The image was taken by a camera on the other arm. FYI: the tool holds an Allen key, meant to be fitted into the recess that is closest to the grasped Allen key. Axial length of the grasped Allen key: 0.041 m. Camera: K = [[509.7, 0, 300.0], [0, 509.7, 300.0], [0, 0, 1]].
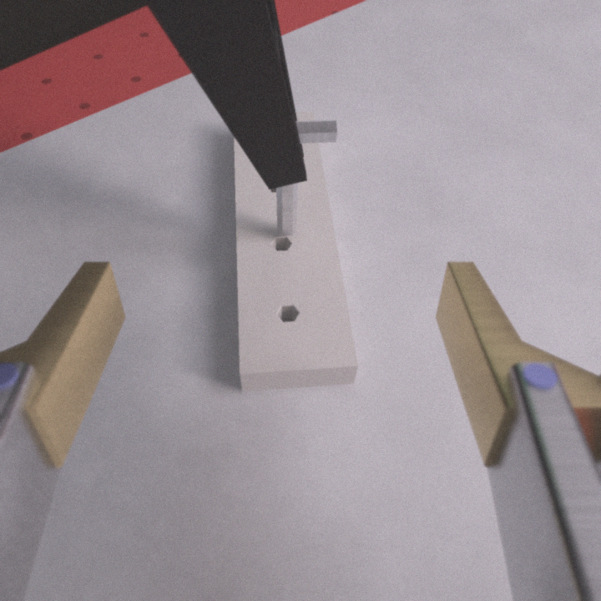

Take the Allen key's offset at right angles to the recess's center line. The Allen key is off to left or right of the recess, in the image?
Right
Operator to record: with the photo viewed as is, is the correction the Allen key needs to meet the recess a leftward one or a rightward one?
Leftward
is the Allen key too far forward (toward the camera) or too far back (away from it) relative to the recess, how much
too far back, 4.0 mm
